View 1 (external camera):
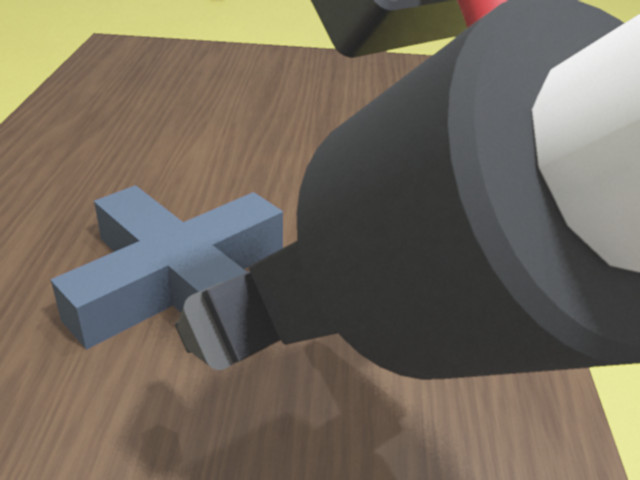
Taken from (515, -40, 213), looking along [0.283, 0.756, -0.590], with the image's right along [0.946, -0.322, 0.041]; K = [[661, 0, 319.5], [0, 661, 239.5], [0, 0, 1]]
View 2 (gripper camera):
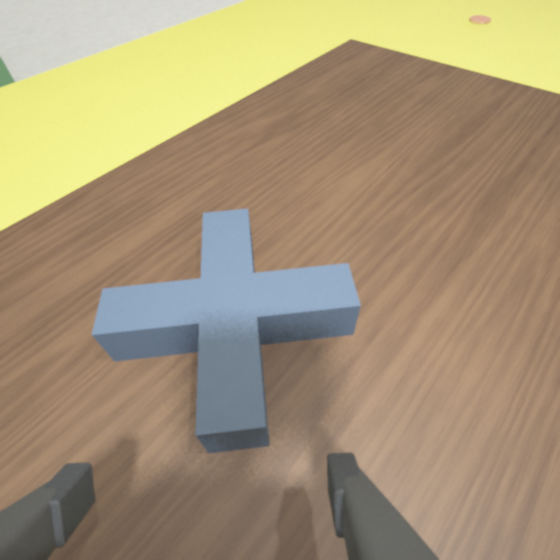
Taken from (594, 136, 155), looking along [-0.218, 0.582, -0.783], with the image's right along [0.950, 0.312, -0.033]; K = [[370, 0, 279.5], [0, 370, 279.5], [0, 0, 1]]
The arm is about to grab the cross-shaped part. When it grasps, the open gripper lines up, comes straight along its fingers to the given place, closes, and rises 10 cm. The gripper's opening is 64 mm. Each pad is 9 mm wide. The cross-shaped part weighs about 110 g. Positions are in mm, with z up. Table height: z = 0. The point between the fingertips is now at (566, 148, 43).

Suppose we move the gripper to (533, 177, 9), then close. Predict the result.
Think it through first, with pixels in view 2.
Open fingertips: (103, 396) and (259, 390)
Their height above the table: 9 mm
Way in: a finger hits the cross-shaped part at (256, 427).
Answer: A finger hits the cross-shaped part on the way in.

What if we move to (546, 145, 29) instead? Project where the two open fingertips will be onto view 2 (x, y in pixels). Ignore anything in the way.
(51, 479) and (256, 471)

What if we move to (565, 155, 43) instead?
(104, 456) and (327, 447)

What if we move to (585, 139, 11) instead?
(168, 554) and (370, 547)
